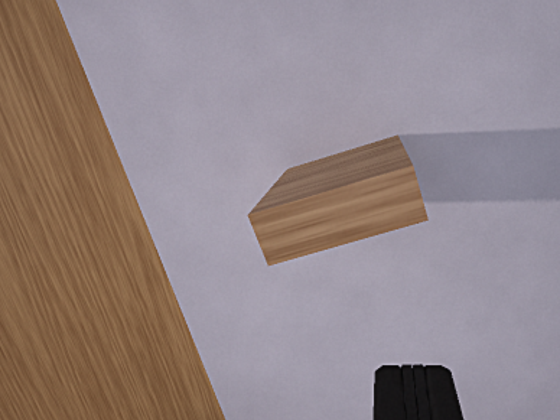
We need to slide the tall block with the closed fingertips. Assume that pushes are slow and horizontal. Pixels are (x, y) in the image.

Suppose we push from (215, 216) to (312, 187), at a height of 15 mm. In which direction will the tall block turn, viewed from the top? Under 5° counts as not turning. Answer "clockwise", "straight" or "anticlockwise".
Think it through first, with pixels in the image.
In the image, it goes mostly right.
The center of mass is at (343, 189). Projected to the push's height, it's at (346, 177).
The push's line passes through the center of mass.
Pushing right, through the center of mass, slides it with almost no turn.
Answer: straight
